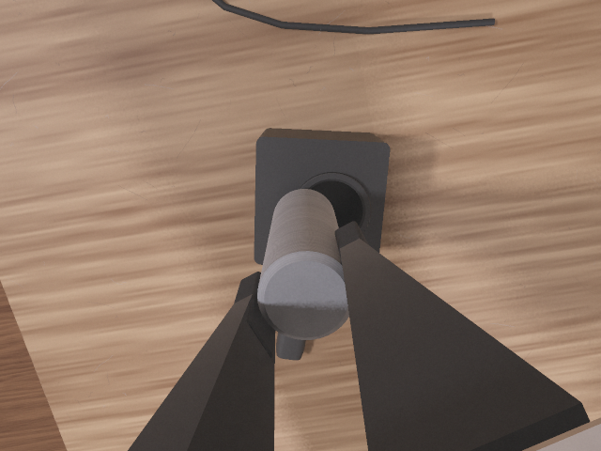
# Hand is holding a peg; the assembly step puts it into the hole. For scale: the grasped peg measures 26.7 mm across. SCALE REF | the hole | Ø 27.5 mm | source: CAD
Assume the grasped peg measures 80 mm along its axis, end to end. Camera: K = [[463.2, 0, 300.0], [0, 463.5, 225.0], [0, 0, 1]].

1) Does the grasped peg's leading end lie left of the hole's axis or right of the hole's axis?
Left
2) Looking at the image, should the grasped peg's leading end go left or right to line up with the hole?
Right
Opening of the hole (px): (331, 212)
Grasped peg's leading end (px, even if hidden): (304, 217)
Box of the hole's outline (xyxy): [300, 181, 363, 241]
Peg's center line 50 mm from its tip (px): (305, 259)
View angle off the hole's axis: 16 deg
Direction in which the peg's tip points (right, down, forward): [0.00, -0.29, 0.96]
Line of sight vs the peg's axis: 16 deg
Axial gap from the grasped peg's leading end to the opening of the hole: 2 mm
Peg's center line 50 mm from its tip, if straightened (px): (305, 259)
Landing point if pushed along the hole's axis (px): (304, 216)
